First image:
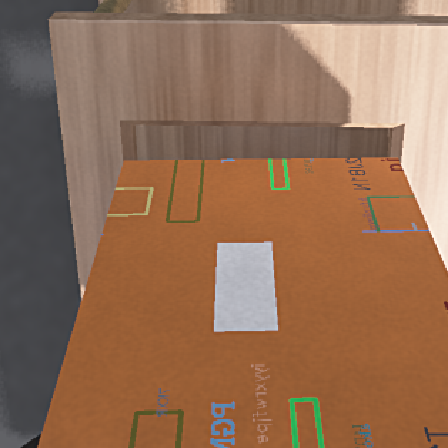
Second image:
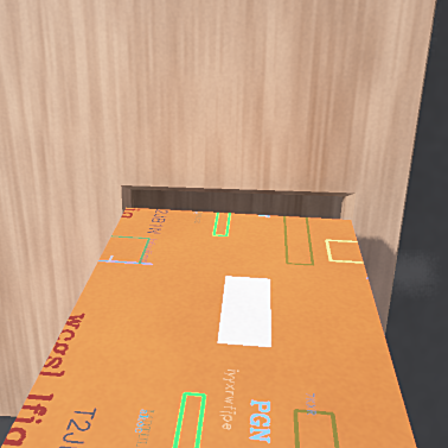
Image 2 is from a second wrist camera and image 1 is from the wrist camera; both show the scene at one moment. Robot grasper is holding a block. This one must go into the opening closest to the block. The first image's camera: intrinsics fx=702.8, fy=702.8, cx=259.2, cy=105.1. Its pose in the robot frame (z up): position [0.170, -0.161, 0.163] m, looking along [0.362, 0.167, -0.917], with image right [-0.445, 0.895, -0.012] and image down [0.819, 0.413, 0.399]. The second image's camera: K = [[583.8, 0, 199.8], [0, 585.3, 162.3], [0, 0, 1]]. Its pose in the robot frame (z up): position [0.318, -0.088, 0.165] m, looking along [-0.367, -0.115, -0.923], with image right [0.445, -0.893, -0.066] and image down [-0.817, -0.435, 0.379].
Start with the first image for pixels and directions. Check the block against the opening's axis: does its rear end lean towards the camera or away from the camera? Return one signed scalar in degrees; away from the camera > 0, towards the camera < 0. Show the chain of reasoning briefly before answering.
Leading end at (260, 269)
30 mm back along its center line: (267, 391)
If it were straight, that would be at (258, 388)
The difference has a component of 2.3 px away from the camera
At about 4.93 px/mm, that's 2.3 / 4.93 = 0.5 mm
Its rear end leans asin(0.5 / 30) = 1° that way, so its leading end points towards the camera
Answer: 1

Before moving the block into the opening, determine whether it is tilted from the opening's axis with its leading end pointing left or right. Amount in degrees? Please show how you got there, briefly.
Leading end at (260, 269)
30 mm back along its center line: (267, 391)
If it were straight, that would be at (258, 388)
The difference has a component of 8.4 px right
At about 6.52 px/mm, that's 8.4 / 6.52 = 1.3 mm
Its rear end leans asin(1.3 / 30) = 2° that way, so its leading end points left
Answer: Left, 2°

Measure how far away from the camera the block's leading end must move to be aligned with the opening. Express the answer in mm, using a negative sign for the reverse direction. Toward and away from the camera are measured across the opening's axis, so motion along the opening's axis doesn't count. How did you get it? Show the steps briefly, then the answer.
The first image: leading end at (260, 269), opening at (261, 241)
The second image: leading end at (233, 307), opening at (233, 288)
Let g be the gap along the axis, d the offset away from the first image's camera, and s the offset to the right in the first image
s ≈ 0.0 mm
In the first image it looks 5.2 mm out along the axis: 0.57 g + 0.82 d = 5.2
In the second image it looks 4.3 mm out along the axis: 0.56 g - 0.83 d - 0.01 s = 4.3
Solving: g = 8.4 mm, d = 0.5 mm
Answer: -0.5
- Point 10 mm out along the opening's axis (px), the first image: (260, 271)
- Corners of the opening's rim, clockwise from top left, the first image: (129, 129), (394, 131), (375, 339), (145, 336)
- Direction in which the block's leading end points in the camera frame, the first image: [-0.03, -0.41, 0.91]
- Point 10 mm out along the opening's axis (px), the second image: (233, 313)
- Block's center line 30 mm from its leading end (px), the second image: (224, 403)
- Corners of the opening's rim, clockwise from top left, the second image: (129, 192), (346, 200), (327, 373), (136, 363)
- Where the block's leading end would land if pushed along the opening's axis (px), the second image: (233, 286)
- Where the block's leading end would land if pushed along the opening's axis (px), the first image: (261, 243)

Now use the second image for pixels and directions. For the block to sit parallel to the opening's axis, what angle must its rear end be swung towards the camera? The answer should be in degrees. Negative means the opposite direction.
-1

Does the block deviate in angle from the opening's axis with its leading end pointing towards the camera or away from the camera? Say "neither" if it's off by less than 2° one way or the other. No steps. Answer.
neither

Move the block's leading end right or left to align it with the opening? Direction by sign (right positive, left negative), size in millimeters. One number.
0.0

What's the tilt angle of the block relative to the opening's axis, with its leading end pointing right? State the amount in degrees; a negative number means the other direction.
2

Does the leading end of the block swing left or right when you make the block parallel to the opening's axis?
Left
